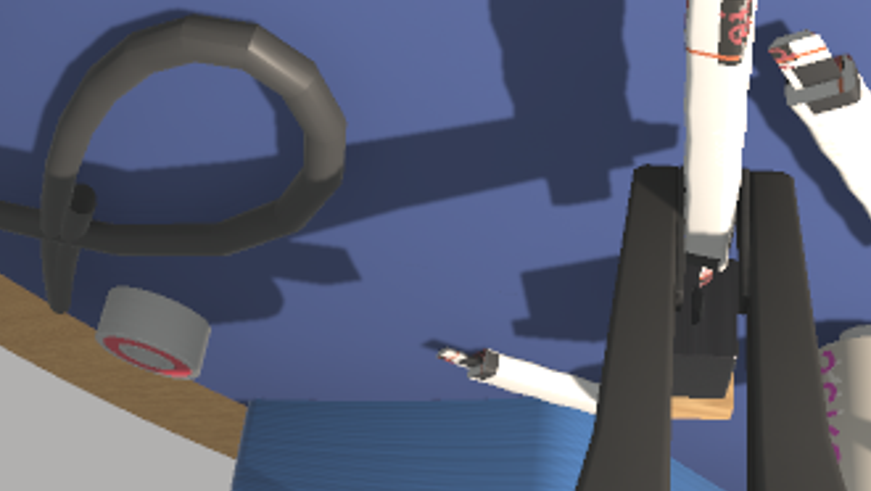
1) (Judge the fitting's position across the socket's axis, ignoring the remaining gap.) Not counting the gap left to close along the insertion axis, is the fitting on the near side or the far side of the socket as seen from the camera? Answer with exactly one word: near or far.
near
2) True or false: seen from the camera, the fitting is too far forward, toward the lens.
True
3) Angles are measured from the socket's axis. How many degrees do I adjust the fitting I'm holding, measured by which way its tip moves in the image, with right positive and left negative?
-3°
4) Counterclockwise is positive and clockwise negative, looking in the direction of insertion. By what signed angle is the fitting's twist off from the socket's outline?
-12°
